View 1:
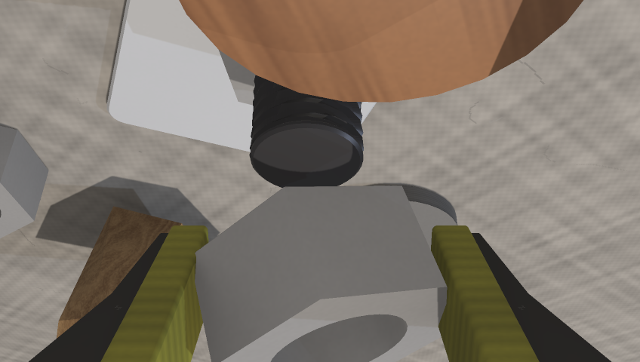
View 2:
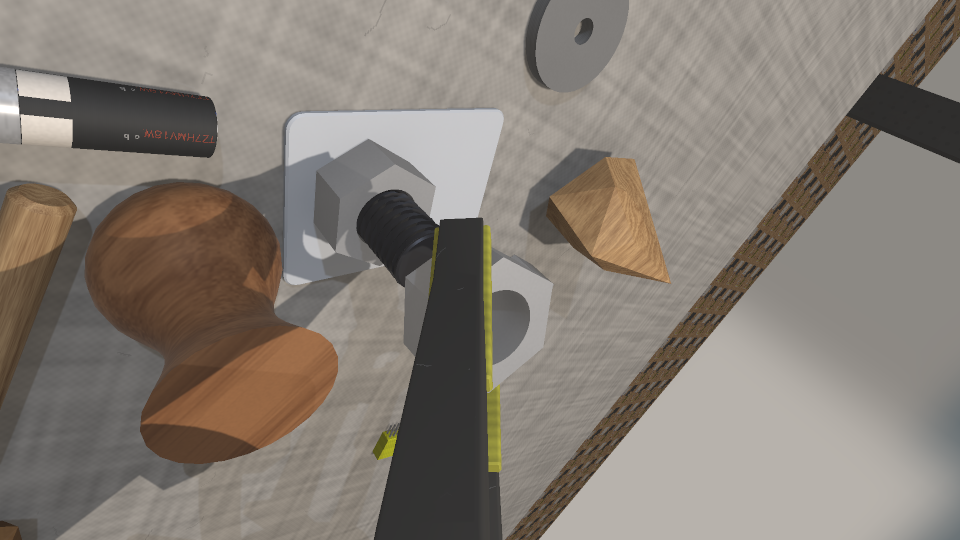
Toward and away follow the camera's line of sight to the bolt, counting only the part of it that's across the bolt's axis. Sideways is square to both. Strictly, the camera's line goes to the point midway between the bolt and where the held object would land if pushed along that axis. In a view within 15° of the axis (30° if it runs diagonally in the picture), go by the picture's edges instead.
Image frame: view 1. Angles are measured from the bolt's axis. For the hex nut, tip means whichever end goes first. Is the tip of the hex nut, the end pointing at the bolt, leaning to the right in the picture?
No
